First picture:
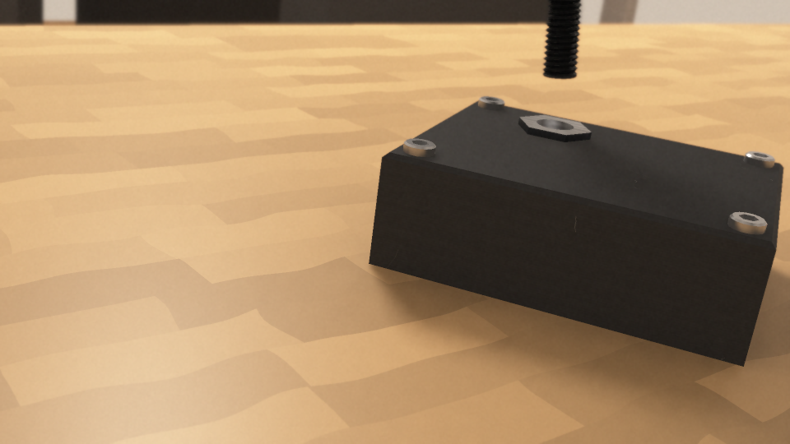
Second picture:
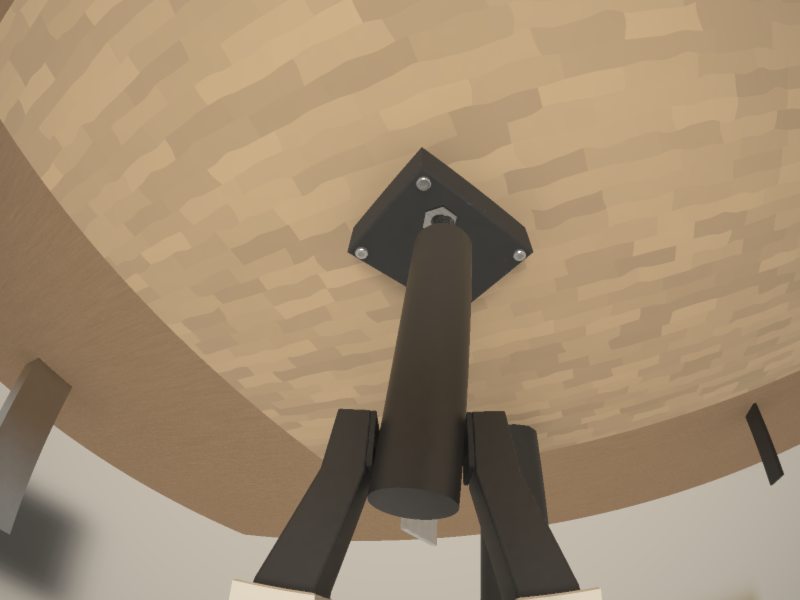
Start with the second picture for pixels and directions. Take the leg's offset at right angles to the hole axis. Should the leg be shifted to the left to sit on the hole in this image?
Yes
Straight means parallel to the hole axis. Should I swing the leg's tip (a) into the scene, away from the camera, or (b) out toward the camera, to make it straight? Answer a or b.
b
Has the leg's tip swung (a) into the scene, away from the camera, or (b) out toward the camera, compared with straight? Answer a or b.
a
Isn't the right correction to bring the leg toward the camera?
No
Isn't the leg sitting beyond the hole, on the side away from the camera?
No
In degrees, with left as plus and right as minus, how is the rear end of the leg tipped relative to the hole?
+5°
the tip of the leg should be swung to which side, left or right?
left
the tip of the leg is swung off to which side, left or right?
right
